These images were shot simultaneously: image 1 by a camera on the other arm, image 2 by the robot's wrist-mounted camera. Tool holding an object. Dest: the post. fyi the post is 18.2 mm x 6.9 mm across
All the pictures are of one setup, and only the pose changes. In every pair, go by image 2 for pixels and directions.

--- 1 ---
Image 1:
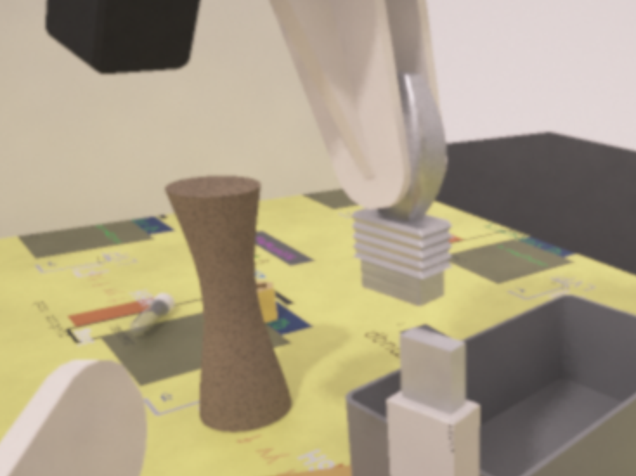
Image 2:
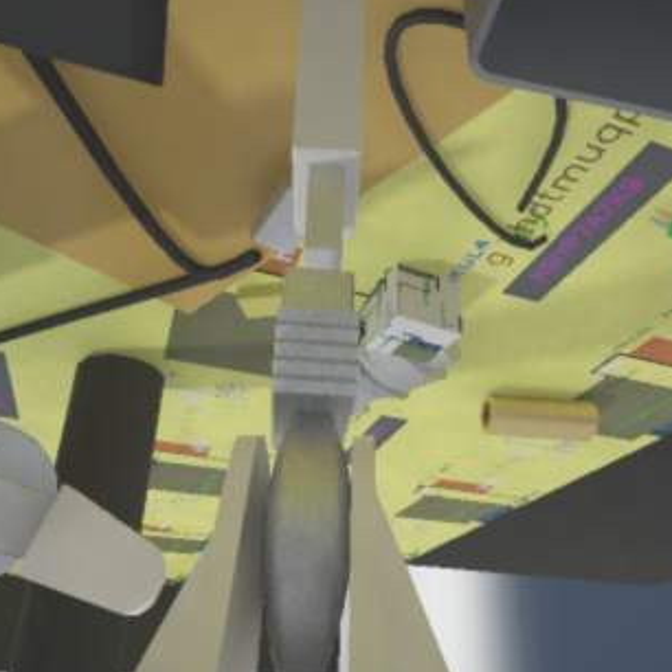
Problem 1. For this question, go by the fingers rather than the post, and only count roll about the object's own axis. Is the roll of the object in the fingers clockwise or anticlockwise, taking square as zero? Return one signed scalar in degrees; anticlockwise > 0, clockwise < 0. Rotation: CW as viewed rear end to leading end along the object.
-7
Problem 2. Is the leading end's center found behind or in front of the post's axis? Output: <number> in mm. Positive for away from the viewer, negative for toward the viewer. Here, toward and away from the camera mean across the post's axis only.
-9
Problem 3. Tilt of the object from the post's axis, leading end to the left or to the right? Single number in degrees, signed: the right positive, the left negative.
0
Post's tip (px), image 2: (322, 280)

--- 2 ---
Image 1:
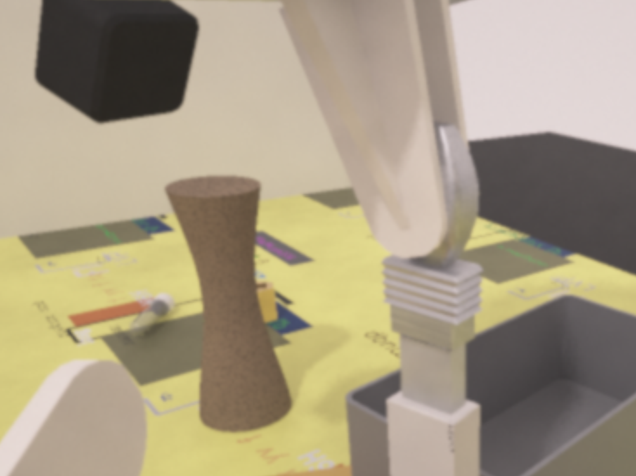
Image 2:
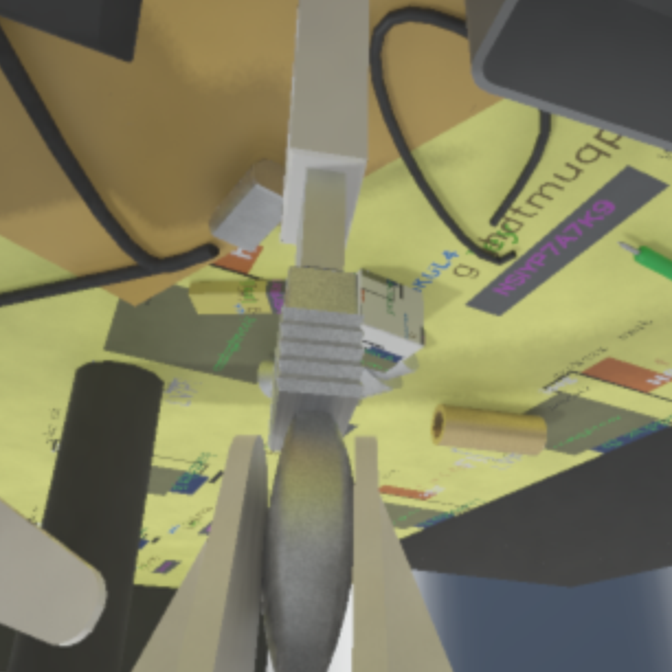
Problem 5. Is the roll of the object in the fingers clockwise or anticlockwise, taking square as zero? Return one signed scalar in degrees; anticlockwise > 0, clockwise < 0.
-10
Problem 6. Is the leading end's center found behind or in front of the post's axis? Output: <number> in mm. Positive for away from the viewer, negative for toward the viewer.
0
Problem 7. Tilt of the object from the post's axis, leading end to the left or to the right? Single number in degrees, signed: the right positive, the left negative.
0
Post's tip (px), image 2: (315, 300)

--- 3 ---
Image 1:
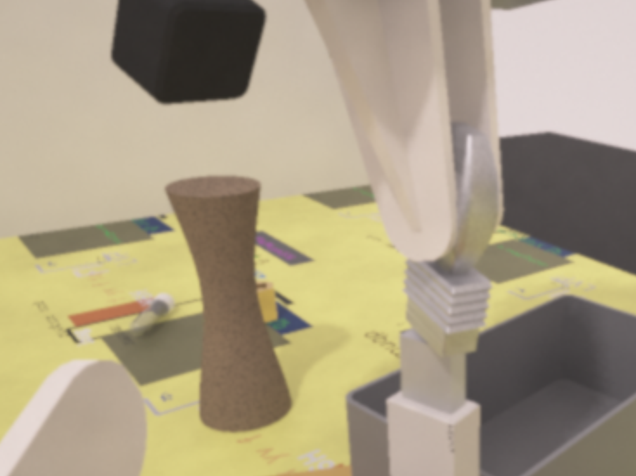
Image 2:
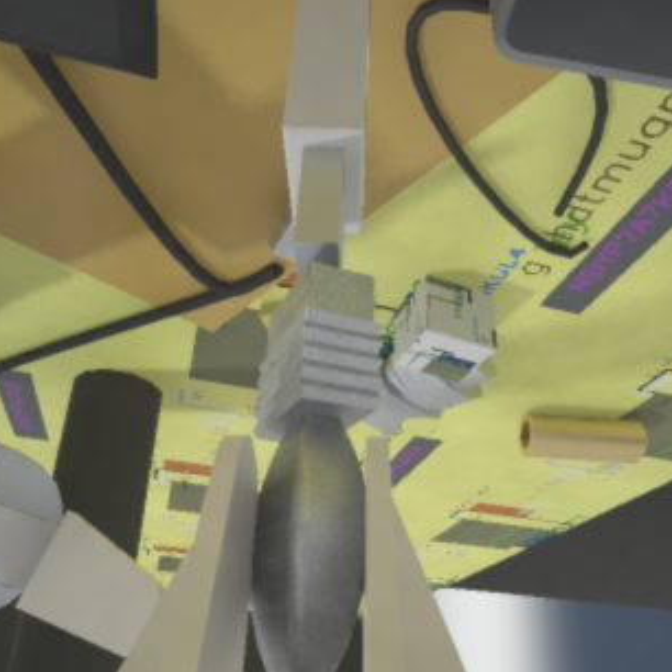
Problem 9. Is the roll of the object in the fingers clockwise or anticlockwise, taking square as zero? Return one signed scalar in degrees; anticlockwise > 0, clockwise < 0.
-23
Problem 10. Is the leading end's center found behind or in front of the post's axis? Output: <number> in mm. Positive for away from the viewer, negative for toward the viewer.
3
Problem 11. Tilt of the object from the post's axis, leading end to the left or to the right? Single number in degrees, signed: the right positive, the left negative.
-1
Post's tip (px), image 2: (318, 280)

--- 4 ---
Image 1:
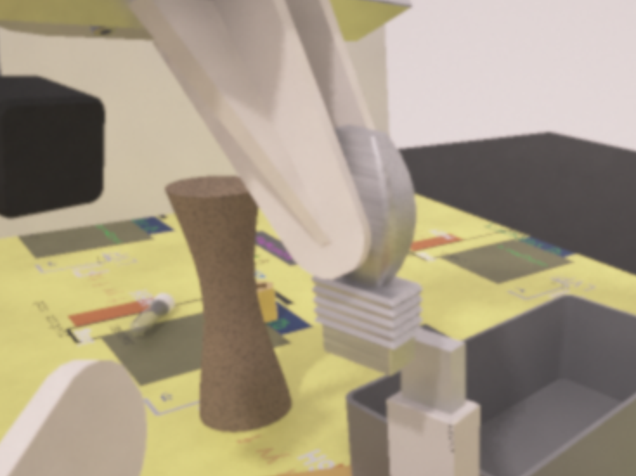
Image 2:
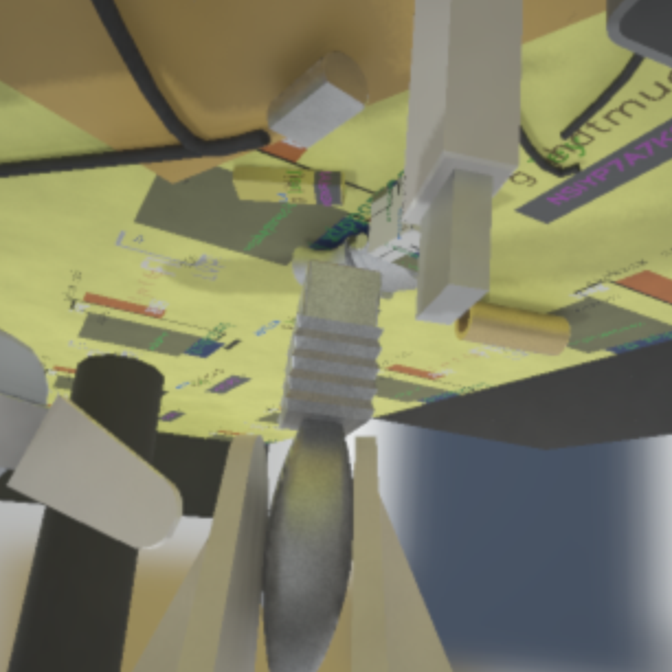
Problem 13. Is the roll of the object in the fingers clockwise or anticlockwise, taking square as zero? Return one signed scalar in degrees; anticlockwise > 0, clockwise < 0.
-9
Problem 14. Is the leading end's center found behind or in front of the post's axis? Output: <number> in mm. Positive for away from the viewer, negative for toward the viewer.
-10
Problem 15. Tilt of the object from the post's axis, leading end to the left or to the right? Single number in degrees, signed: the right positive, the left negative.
2
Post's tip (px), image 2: (449, 306)

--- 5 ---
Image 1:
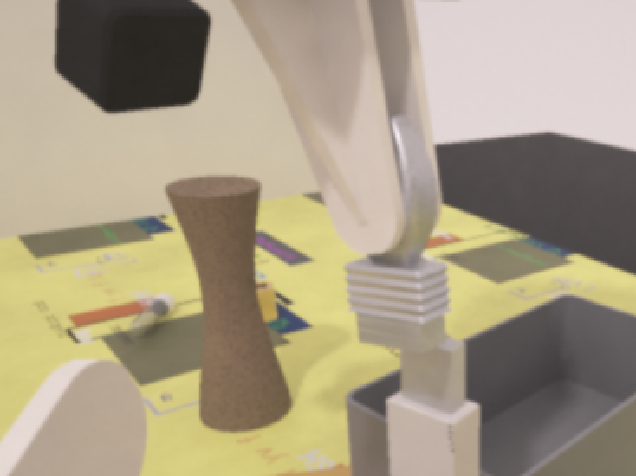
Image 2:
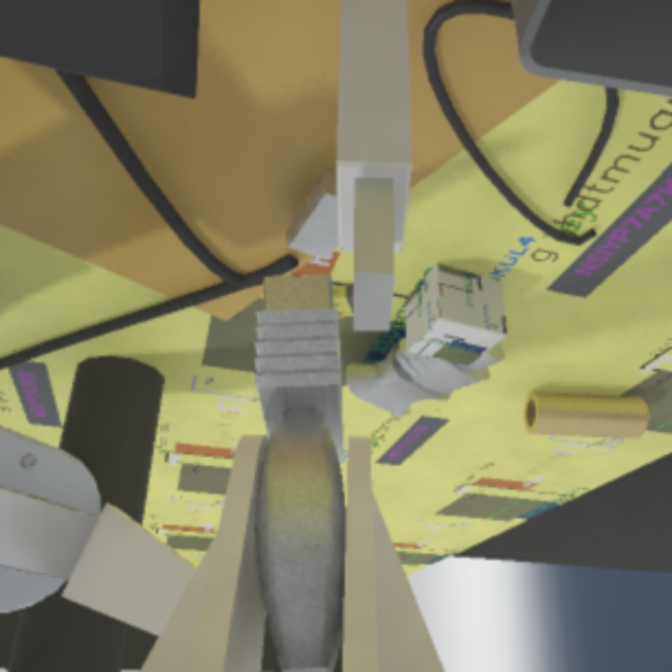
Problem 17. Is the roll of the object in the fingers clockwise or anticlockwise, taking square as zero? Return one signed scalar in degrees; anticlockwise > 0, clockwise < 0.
0
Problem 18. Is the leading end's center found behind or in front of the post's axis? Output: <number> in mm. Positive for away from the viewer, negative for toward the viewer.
0
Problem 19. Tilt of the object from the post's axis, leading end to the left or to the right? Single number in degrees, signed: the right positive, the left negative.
-3
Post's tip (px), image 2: (372, 303)
